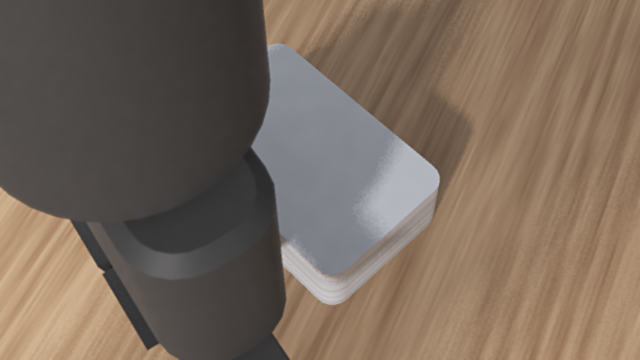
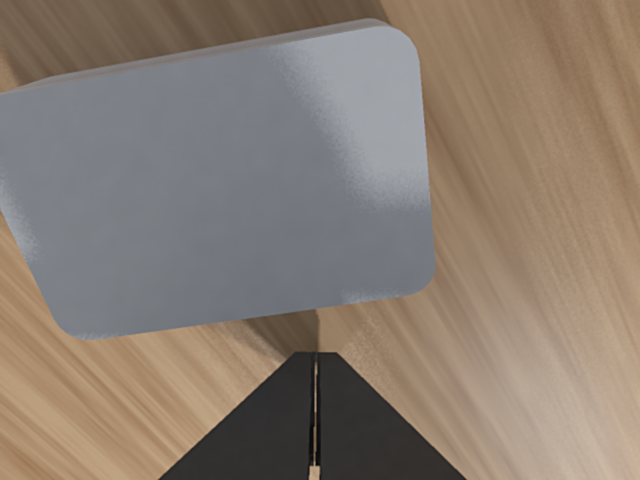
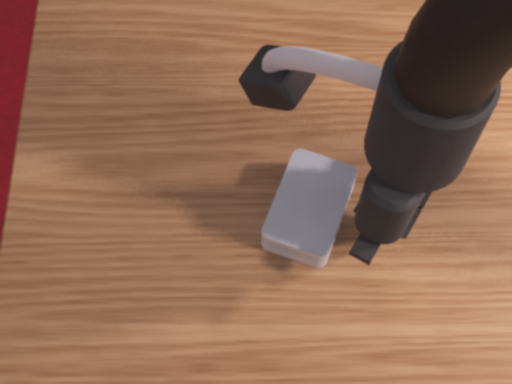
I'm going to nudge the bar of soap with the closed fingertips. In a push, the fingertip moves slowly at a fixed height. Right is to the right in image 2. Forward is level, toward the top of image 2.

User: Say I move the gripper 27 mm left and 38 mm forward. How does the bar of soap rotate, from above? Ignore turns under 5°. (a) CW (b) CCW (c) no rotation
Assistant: a

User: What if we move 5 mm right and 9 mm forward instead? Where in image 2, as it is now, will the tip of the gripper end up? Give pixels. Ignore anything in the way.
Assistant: (335, 344)
